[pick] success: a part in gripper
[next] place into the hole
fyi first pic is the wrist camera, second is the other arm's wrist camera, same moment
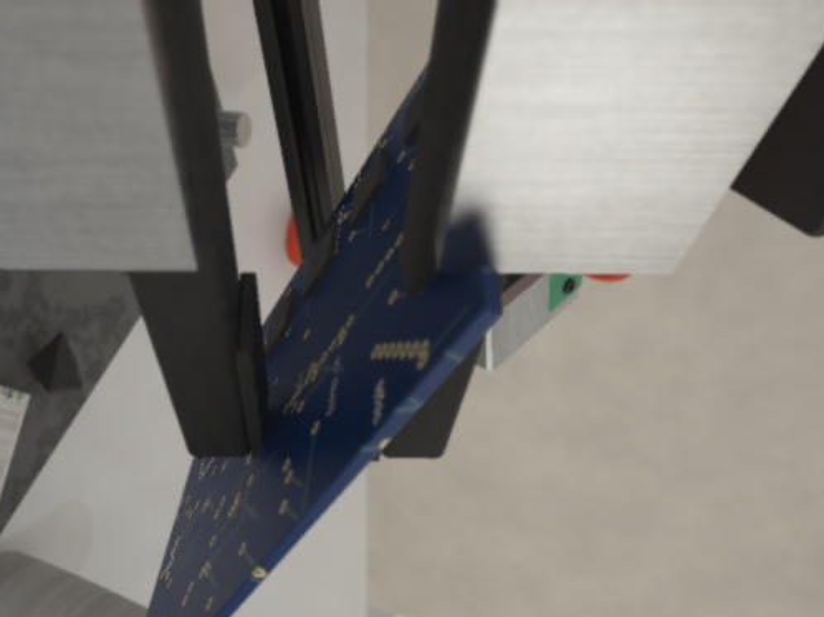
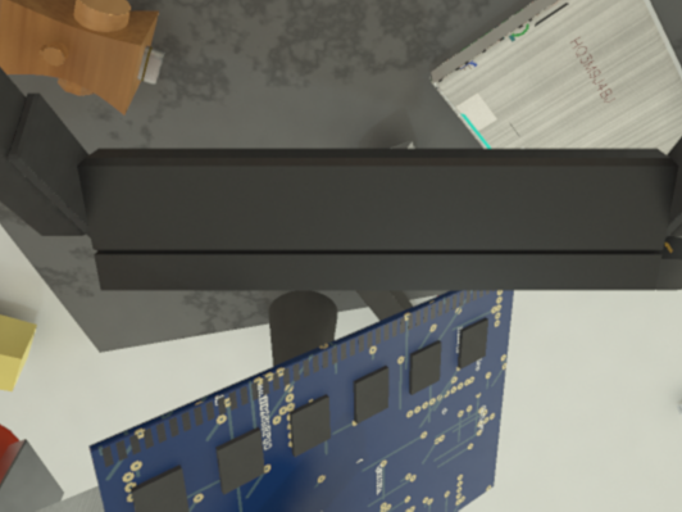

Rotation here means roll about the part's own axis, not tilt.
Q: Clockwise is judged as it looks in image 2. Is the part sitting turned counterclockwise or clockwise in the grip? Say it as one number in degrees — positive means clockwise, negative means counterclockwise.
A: -28

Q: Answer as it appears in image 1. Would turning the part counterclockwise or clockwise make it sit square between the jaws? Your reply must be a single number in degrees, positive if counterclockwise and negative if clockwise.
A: +28
